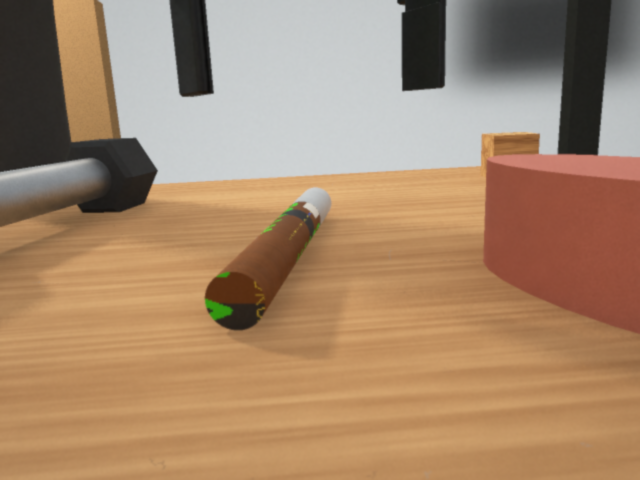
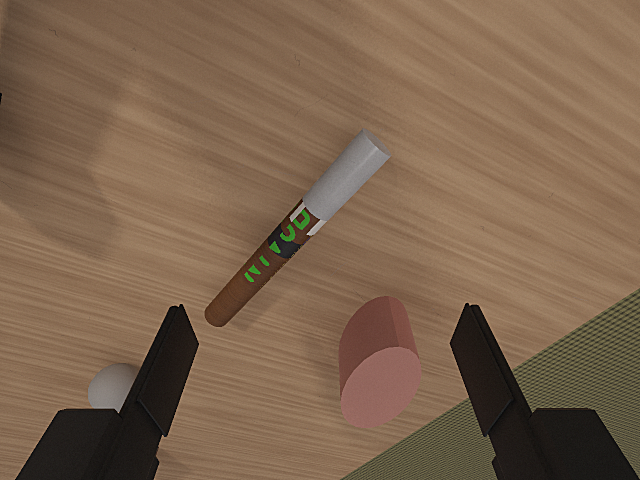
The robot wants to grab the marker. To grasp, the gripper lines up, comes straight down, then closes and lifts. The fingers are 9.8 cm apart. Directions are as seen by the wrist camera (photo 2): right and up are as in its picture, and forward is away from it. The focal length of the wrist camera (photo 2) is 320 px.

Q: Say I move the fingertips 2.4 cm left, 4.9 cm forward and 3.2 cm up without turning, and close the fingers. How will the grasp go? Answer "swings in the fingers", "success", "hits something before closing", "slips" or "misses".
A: success
